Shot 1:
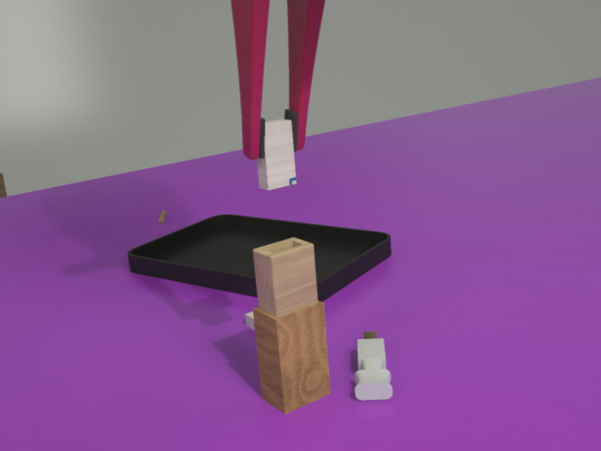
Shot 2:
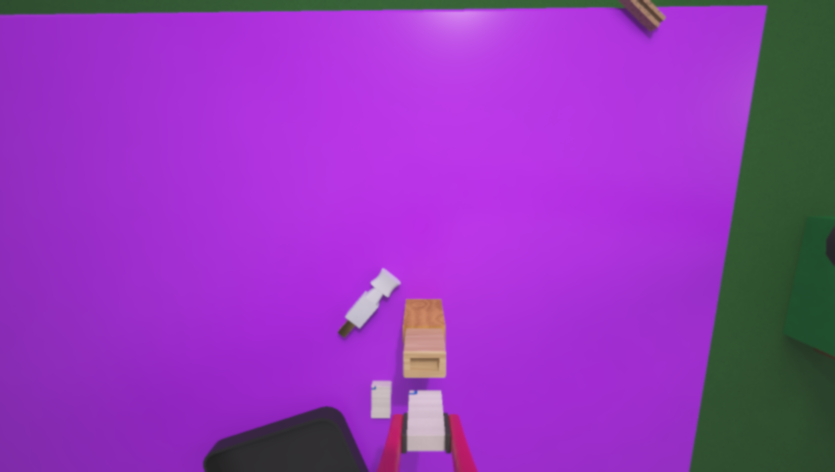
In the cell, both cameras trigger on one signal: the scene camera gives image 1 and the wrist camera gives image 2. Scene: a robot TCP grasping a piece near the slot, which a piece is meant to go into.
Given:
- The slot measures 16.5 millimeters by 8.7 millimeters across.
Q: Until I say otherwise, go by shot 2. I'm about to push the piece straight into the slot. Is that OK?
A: Yes. It's lined up and straight, so slide it straight in.
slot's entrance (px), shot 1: (283, 246)
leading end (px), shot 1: (277, 186)
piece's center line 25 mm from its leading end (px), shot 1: (273, 130)
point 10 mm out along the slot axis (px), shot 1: (281, 225)
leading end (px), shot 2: (425, 397)
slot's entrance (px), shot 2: (424, 365)
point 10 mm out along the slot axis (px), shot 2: (424, 375)
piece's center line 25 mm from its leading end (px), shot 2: (425, 436)
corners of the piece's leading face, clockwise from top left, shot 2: (409, 390), (441, 390), (440, 404), (409, 404)
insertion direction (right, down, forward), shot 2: [0.00, -0.20, 0.98]
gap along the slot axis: 28.5 mm
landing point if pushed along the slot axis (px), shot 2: (424, 365)
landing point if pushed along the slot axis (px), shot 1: (283, 246)
